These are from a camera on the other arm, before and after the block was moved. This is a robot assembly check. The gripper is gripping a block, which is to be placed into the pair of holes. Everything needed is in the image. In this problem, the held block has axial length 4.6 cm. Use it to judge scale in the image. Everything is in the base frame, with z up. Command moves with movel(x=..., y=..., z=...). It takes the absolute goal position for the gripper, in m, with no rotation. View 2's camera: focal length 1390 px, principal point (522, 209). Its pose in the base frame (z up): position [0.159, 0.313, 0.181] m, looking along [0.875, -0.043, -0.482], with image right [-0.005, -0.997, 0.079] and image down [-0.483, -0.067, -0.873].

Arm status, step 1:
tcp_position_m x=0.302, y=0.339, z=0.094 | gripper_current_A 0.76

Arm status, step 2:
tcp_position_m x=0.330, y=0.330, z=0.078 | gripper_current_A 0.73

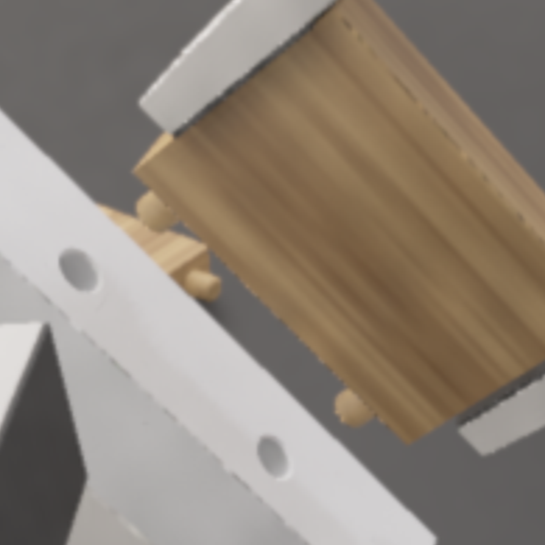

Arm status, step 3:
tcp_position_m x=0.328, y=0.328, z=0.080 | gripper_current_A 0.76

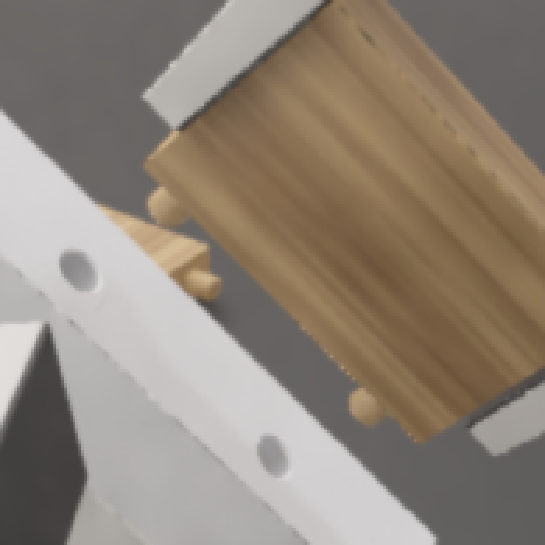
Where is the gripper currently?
x=0.328, y=0.328, z=0.080
